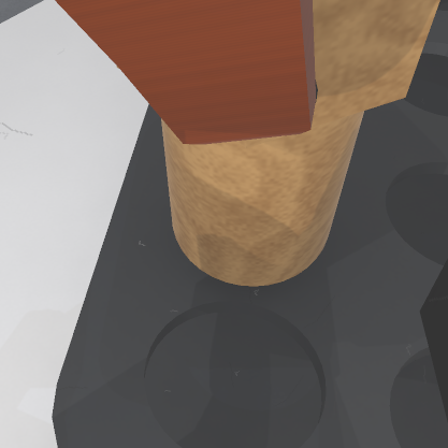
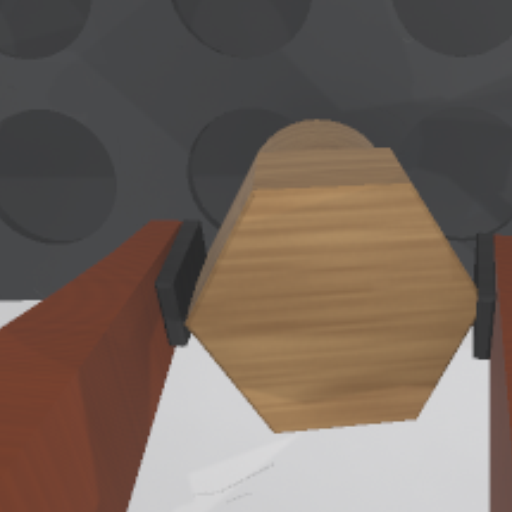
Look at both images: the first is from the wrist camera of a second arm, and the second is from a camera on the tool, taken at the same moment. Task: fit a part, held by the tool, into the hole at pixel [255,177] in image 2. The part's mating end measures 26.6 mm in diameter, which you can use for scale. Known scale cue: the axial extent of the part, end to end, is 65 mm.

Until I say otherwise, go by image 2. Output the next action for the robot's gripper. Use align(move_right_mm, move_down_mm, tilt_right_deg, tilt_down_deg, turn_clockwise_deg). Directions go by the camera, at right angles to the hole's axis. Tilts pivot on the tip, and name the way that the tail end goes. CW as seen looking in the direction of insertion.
align(-13.5, -1.4, -11, -4, 0)
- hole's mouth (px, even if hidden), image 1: (262, 181)
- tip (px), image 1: (250, 214)
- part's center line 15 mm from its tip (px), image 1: (254, 162)
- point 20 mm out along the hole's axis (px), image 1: (280, 97)
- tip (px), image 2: (319, 188)
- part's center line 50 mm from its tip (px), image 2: (333, 273)
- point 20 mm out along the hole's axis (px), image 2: (229, 195)
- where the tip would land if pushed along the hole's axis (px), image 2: (323, 184)
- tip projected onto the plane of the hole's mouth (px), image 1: (246, 234)
